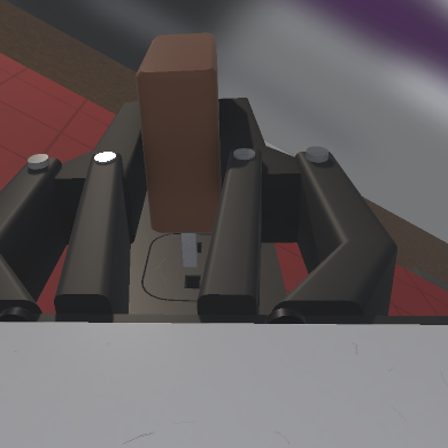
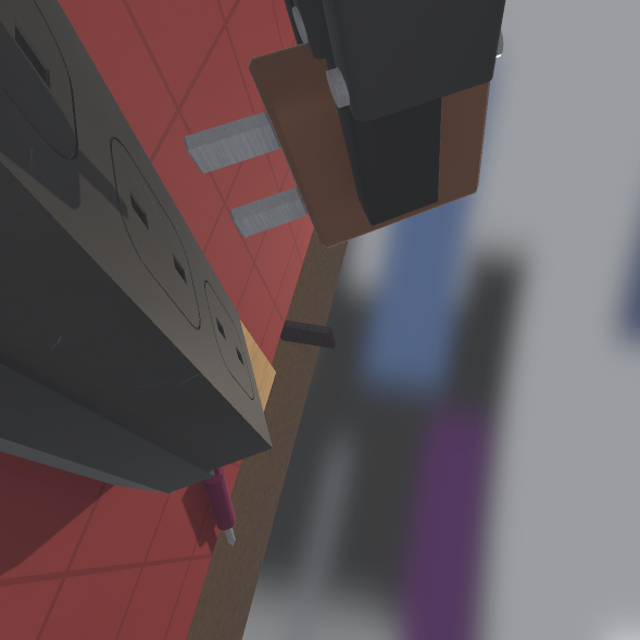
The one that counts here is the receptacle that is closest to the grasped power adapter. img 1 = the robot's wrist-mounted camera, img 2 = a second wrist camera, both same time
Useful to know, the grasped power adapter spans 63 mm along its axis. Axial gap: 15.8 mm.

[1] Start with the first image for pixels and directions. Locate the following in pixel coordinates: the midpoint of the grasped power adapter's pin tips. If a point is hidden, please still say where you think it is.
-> (191, 239)

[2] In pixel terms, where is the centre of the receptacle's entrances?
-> (193, 263)

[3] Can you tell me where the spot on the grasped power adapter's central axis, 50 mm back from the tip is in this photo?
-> (183, 95)

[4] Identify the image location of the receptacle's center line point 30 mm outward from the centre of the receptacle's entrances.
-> (193, 186)

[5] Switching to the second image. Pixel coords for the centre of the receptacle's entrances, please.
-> (161, 242)

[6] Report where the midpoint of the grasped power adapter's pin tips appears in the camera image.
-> (216, 193)

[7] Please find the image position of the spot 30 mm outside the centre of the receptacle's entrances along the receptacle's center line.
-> (288, 212)

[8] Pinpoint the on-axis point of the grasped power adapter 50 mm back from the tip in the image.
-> (419, 125)

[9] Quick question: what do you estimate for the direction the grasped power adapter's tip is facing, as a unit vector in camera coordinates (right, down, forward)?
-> [-0.91, 0.38, -0.17]

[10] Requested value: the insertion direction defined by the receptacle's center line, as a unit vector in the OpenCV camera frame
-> [-0.92, 0.30, -0.26]

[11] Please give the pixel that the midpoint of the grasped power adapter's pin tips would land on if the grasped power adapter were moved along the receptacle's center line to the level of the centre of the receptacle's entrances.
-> (139, 209)

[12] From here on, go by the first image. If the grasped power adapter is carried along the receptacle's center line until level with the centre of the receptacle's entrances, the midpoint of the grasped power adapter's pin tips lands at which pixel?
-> (192, 281)

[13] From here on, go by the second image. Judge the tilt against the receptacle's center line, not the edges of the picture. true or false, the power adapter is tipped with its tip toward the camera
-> false

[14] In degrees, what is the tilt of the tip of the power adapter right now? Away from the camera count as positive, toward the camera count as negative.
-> +3.3°

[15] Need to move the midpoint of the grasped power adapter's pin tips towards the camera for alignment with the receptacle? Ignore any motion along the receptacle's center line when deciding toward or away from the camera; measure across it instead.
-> no

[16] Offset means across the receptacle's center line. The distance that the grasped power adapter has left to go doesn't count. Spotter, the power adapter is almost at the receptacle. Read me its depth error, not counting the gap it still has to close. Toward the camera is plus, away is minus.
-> +7.7 mm

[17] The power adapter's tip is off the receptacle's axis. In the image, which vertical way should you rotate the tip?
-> Up

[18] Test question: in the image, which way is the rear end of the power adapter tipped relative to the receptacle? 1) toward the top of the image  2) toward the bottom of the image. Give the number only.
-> 1
